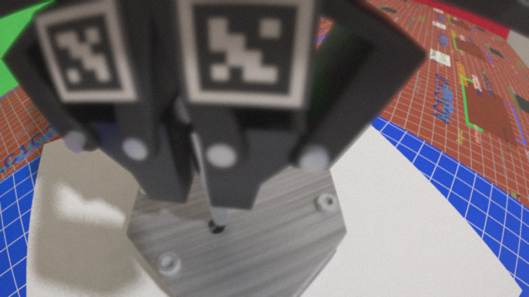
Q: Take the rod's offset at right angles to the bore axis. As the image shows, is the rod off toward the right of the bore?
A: Yes
